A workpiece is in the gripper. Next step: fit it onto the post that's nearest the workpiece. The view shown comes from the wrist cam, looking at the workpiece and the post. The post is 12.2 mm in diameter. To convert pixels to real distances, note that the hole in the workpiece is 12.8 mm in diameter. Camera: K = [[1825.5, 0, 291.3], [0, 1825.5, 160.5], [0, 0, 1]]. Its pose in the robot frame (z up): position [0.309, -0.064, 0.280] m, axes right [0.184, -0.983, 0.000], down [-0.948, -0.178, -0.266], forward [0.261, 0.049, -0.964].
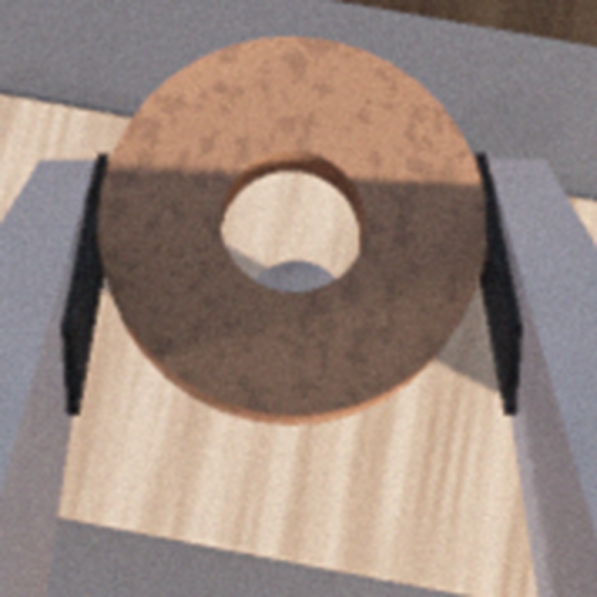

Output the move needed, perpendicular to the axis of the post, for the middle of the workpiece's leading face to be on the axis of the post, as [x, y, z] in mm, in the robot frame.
[1.1, -0.4, 0.0]
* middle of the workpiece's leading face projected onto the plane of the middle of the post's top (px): [290, 318]
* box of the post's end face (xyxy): [258, 272, 333, 346]
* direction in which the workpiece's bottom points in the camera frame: [-0.04, 0.27, 0.96]
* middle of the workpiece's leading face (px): [290, 239]
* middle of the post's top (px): [296, 309]
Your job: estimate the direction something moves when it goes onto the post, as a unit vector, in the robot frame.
[0.00, 0.00, -1.00]
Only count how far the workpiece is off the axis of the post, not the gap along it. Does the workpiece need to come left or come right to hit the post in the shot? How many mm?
Right, 0.6 mm
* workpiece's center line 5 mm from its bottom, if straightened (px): [290, 226]
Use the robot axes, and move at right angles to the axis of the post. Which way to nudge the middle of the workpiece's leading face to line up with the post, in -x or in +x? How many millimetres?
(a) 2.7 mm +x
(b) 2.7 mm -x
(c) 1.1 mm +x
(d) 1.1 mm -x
c
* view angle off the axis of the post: 11 deg
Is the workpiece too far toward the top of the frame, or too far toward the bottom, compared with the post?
Too far toward the bottom
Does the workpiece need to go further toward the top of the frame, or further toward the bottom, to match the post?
Further toward the top
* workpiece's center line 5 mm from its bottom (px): [292, 226]
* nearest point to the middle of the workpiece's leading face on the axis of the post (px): [297, 228]
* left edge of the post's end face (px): [258, 309]
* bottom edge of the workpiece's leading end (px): [290, 425]
